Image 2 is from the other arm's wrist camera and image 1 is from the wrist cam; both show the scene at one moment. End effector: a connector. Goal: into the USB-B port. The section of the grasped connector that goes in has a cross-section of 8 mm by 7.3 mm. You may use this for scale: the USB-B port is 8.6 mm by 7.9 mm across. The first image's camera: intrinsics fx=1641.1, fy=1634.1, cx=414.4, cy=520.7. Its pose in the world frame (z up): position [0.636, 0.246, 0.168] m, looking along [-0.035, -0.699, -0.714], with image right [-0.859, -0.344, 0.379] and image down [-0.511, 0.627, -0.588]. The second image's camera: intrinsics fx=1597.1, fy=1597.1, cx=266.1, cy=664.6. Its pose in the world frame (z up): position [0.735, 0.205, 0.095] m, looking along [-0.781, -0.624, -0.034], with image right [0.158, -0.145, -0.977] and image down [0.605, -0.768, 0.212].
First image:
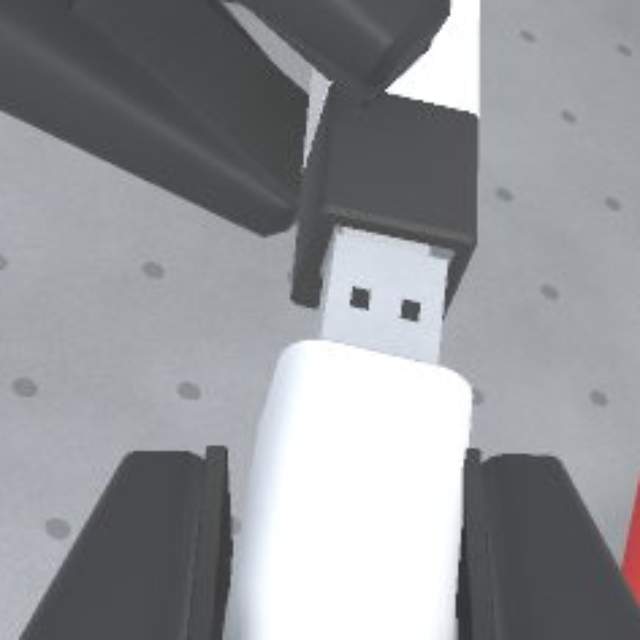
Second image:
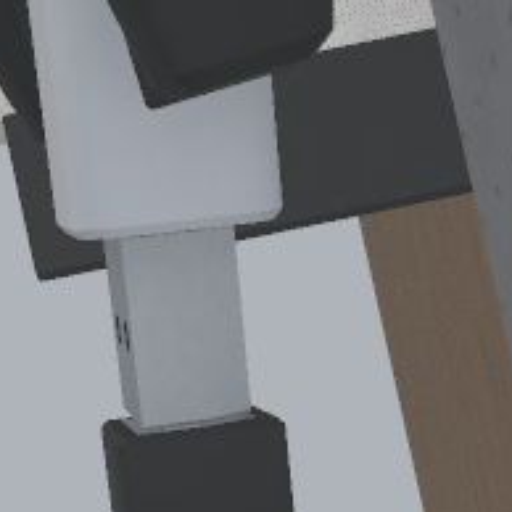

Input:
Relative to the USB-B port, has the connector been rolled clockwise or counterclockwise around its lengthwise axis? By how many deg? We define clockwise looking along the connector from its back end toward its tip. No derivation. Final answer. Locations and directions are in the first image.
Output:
counterclockwise, 1°
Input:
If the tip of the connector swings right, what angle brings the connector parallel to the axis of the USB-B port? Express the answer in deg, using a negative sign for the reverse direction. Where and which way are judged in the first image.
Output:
-3
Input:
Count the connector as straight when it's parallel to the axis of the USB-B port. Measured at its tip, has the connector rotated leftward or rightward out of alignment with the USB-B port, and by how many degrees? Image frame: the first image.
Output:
Rightward, 3°
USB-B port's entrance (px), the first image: (381,275)
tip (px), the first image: (381,279)
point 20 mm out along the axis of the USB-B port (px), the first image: (369,503)
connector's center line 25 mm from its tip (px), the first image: (342,567)
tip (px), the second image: (188,413)
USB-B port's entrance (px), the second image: (189,419)
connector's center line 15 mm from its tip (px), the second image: (162,175)
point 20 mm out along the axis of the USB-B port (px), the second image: (152,98)
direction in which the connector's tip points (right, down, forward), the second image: [0.09, 0.94, 0.33]
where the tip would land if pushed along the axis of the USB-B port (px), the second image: (188,419)
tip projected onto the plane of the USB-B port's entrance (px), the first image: (381,275)
